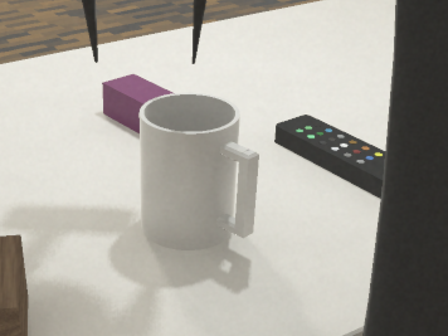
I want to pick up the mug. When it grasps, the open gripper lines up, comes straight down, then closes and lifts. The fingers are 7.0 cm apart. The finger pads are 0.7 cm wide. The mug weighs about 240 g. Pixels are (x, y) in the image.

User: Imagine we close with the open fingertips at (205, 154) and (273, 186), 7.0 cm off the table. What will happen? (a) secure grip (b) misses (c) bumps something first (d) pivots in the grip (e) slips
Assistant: a
